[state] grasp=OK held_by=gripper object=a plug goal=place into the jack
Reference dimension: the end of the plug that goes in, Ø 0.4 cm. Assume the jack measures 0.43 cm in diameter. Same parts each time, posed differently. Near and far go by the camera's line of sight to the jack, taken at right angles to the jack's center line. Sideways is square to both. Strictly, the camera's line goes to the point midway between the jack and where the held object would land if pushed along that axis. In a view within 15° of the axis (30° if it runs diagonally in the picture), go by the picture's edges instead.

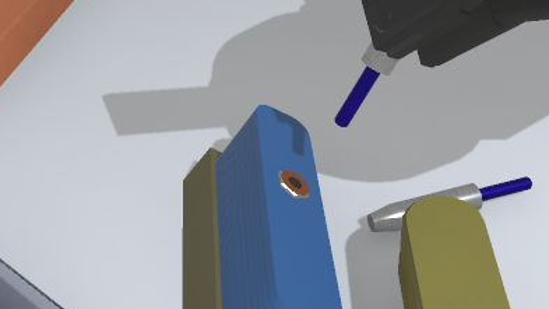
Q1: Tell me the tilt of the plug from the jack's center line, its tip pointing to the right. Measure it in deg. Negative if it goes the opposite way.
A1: 8
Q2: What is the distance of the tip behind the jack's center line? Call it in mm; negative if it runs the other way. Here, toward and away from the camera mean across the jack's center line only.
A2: 0.5
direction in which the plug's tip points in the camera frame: [-0.44, 0.79, 0.43]

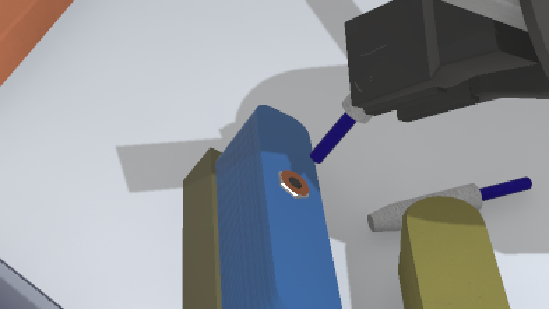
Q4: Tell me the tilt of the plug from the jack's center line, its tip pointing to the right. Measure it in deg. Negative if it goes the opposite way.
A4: 0
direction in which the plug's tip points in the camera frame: [-0.51, 0.67, 0.53]

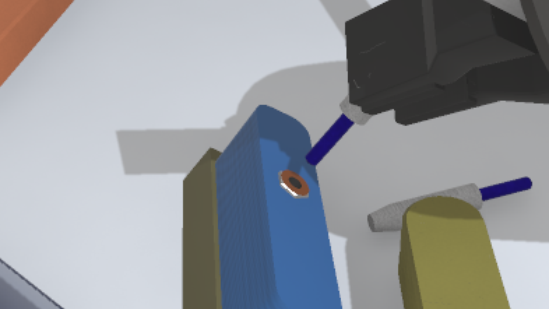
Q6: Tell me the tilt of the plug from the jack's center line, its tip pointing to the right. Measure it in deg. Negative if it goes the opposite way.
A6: -1
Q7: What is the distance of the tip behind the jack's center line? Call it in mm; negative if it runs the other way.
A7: -1.4
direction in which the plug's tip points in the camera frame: [-0.55, 0.68, 0.49]

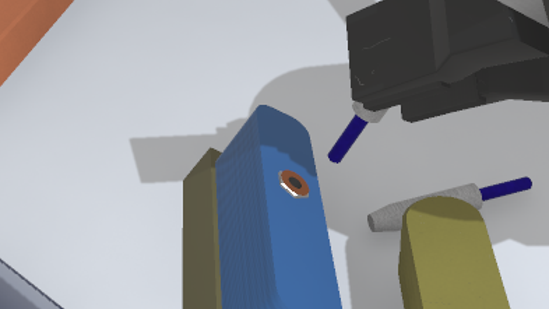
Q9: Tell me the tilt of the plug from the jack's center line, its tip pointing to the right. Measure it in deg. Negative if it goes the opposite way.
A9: 5
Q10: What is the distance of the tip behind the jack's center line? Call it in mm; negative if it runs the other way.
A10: 4.5
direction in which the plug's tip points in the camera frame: [-0.39, 0.68, 0.63]

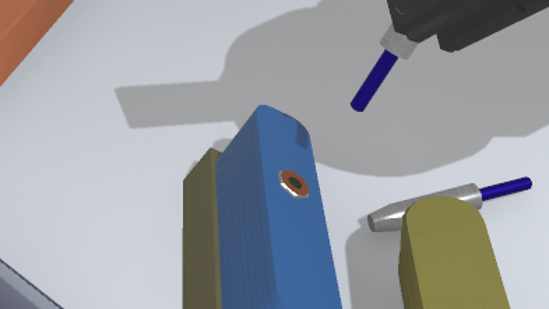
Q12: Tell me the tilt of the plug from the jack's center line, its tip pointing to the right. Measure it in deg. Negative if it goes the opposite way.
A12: 7
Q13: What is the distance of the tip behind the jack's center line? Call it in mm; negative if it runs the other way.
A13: 1.0
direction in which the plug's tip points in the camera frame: [-0.45, 0.78, 0.43]

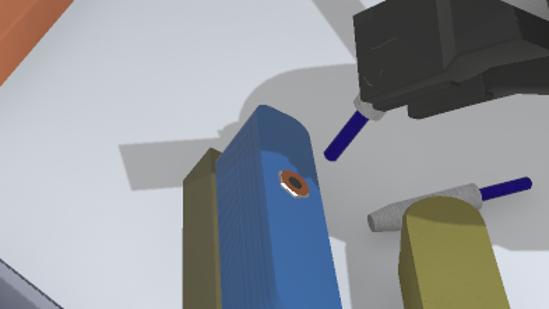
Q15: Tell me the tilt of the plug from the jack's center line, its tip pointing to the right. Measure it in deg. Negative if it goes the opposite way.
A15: 2
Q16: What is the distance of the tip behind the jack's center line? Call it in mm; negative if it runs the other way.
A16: -1.2
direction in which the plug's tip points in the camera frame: [-0.46, 0.67, 0.58]

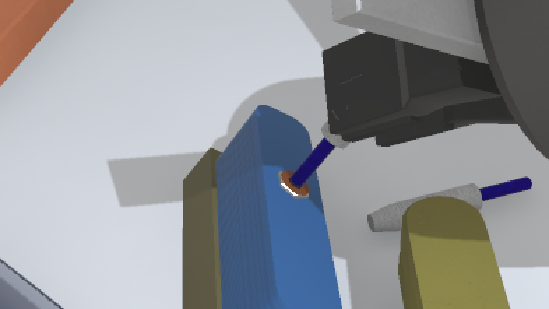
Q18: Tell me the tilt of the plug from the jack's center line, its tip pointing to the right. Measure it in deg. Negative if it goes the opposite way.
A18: 0
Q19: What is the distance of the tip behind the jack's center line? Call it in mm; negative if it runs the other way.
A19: 0.0
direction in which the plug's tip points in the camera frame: [-0.51, 0.67, 0.53]
